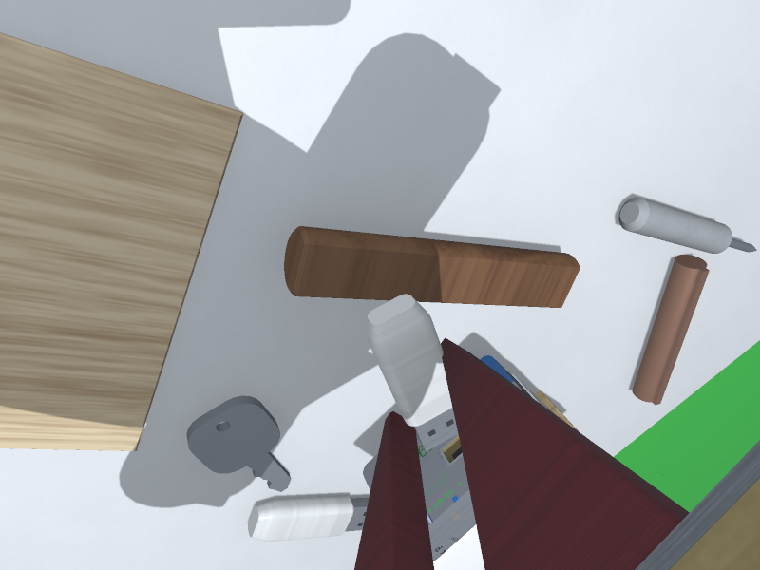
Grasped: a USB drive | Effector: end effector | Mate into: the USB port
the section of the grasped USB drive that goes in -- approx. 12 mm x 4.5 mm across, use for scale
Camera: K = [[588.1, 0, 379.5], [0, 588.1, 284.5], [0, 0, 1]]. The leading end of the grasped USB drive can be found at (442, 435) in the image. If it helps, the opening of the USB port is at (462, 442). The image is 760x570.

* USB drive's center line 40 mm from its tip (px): (398, 327)
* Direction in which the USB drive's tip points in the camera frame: [0.30, 0.75, 0.59]
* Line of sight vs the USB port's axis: 37°
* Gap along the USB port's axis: 14.2 mm
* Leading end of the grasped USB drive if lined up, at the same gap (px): (435, 423)
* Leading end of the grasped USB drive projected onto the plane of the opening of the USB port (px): (469, 454)
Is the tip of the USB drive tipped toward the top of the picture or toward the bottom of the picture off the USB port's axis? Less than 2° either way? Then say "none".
Down
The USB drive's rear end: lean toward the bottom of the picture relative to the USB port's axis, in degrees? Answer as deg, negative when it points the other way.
-20
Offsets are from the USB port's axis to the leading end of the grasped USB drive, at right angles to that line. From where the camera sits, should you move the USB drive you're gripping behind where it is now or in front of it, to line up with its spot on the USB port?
Behind
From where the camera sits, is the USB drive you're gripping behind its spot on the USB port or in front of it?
In front
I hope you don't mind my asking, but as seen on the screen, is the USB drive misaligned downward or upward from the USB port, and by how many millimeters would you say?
Downward, 1.5 mm
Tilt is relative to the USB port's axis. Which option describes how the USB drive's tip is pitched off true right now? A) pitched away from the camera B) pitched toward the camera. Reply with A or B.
A
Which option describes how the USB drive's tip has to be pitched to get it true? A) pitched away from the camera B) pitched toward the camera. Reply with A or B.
B
